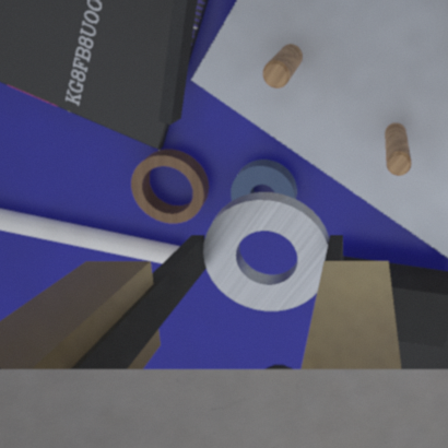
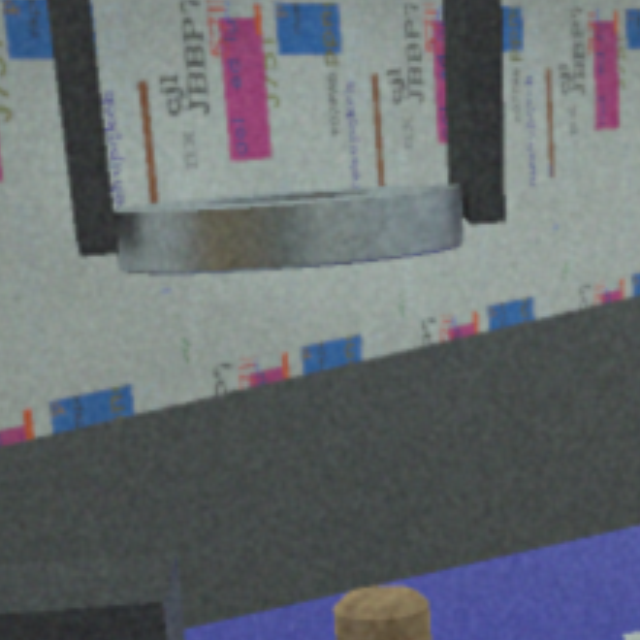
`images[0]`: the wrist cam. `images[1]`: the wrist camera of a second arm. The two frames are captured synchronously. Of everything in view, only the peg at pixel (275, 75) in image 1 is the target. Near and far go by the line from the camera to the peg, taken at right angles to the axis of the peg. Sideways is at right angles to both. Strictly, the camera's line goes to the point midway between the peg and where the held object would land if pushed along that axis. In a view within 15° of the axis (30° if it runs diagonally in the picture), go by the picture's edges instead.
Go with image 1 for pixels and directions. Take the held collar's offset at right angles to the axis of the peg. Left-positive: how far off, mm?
-19.8 mm
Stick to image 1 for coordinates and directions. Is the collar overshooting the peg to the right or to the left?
right
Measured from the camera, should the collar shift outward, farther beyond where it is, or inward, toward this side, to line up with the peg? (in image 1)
Inward
